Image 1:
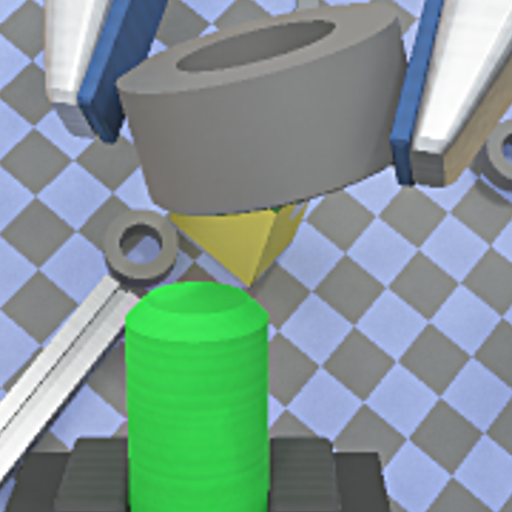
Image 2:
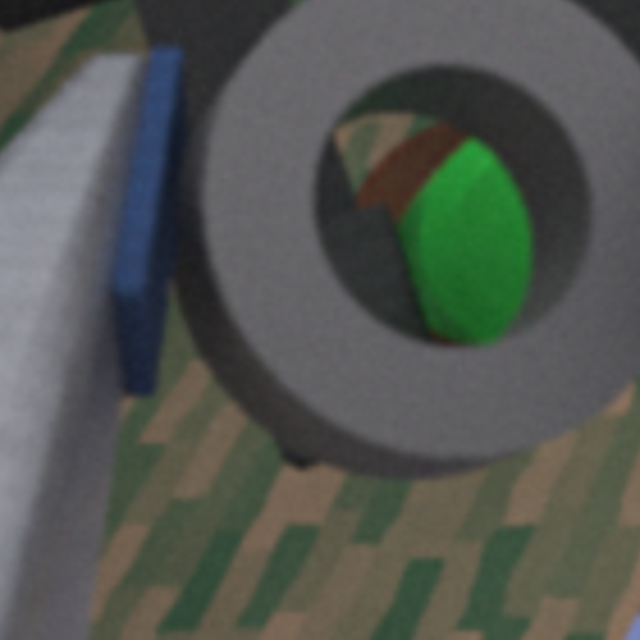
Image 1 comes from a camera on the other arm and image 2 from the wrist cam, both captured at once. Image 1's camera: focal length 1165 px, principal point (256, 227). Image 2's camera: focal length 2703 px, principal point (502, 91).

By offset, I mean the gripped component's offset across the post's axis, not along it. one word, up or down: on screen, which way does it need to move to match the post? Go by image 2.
up
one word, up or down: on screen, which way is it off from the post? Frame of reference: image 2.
down
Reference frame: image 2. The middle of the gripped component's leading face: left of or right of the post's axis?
left
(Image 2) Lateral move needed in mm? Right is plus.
8.3 mm
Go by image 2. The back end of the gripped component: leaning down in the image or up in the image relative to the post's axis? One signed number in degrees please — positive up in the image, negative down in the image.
9.1
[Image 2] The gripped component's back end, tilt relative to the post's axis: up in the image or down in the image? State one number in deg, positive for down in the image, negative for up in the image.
-9.1
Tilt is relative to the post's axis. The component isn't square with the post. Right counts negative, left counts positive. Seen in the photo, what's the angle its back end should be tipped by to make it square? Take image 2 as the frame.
11.9°
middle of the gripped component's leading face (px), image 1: (284, 161)
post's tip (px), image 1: (196, 297)
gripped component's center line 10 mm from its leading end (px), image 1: (257, 54)
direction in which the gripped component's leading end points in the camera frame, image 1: [0.24, 0.91, 0.33]
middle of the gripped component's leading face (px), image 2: (402, 244)
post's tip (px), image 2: (536, 236)
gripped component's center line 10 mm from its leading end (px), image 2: (450, 207)
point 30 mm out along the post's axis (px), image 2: (589, 216)
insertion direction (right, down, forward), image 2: [-0.07, 0.08, 0.99]
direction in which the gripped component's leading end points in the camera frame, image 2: [-0.27, 0.24, 0.93]
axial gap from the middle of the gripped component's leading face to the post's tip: 13.5 mm
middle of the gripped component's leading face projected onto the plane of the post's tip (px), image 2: (394, 251)
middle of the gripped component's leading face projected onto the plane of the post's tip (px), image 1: (283, 303)
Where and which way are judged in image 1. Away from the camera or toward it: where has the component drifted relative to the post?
Toward it
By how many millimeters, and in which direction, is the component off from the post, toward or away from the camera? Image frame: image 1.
1.9 mm toward the camera
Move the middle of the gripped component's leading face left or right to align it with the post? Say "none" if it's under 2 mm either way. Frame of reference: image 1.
left
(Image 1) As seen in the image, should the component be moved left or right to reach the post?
Left
